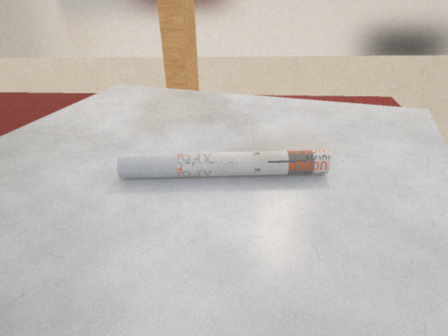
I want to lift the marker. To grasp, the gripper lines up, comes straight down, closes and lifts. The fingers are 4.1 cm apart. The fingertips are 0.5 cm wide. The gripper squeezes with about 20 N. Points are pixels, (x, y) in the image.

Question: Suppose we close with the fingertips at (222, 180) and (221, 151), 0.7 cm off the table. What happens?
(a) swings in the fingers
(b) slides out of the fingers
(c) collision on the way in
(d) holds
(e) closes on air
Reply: d
